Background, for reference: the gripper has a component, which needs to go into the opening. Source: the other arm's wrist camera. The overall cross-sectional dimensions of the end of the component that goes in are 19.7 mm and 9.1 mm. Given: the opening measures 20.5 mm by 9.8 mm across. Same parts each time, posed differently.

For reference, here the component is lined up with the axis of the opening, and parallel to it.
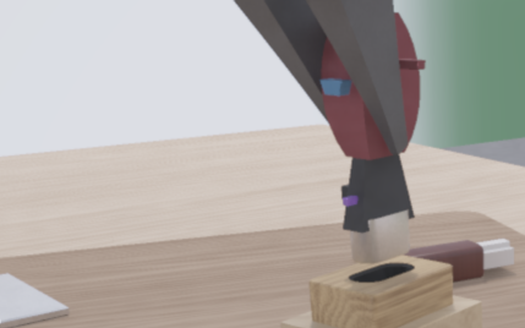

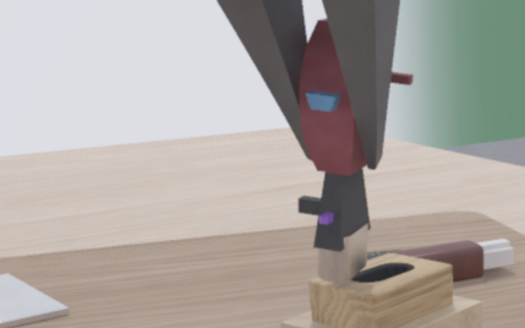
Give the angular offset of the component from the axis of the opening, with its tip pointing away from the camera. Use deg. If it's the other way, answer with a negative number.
4

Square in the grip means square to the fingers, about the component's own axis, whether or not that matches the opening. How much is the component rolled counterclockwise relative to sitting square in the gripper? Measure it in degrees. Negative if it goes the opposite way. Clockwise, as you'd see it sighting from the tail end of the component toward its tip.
0

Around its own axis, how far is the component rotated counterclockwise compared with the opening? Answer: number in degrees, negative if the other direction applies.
21
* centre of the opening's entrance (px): (382, 272)
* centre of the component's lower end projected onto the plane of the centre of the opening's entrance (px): (343, 285)

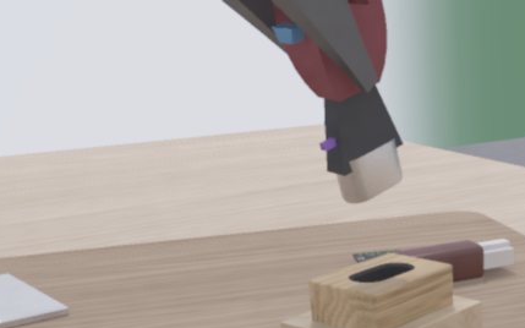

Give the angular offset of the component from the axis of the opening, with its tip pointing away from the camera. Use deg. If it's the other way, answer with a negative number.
12

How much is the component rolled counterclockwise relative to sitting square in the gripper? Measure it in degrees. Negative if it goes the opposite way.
0

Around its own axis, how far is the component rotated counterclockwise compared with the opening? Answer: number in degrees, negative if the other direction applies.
-7
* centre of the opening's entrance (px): (382, 272)
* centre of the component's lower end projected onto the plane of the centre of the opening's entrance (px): (378, 269)

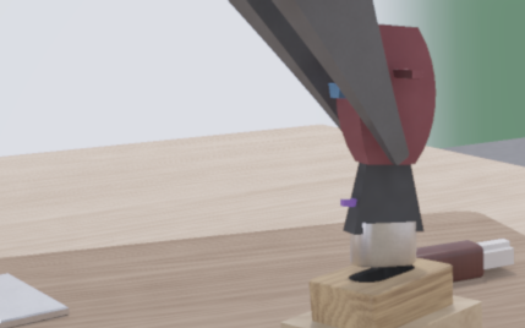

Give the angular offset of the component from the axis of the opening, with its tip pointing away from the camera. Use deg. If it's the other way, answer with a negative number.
-5

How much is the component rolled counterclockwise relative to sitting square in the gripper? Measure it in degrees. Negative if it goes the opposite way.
-5

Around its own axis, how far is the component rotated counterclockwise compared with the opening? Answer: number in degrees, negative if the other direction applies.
-22
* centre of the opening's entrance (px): (382, 272)
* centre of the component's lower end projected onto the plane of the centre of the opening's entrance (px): (383, 269)

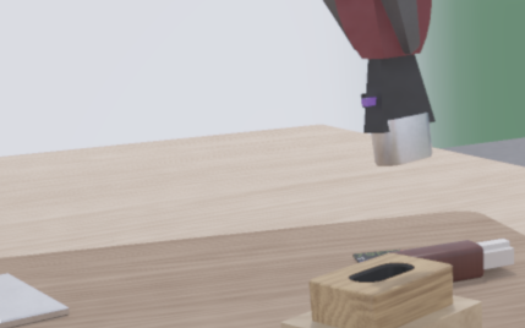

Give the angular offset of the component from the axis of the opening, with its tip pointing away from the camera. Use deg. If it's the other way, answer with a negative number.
-2

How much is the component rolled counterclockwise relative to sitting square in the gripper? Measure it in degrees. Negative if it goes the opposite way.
-4

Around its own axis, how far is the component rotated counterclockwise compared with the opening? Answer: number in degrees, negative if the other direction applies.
-2
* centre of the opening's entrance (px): (382, 272)
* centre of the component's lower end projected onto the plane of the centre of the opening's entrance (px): (408, 262)

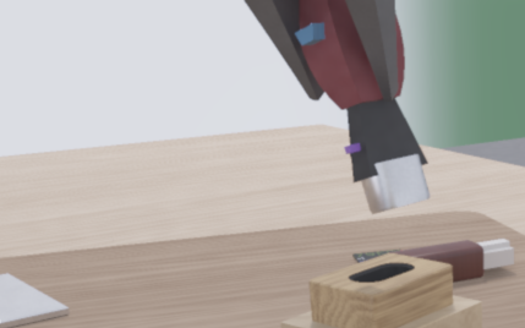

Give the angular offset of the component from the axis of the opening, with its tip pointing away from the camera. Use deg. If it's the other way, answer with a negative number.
-13

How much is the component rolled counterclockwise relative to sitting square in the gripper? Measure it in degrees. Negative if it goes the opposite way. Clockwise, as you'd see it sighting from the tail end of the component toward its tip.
-20

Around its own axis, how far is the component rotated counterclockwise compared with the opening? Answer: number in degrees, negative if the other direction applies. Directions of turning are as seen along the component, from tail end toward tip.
-4
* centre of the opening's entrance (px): (382, 272)
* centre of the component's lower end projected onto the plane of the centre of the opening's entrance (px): (404, 276)

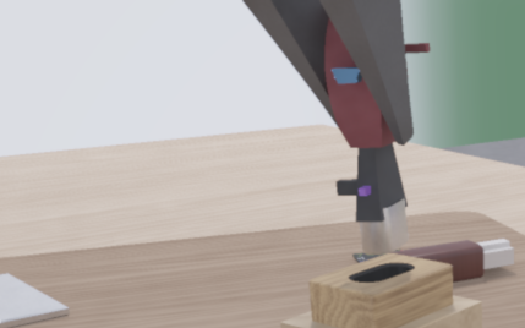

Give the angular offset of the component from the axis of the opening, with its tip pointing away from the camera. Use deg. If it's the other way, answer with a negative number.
-2

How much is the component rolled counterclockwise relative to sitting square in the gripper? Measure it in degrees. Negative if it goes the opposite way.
21

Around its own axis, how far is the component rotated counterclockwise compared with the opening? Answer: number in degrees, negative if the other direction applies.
21
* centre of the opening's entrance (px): (382, 272)
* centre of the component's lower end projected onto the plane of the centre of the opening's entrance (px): (387, 273)
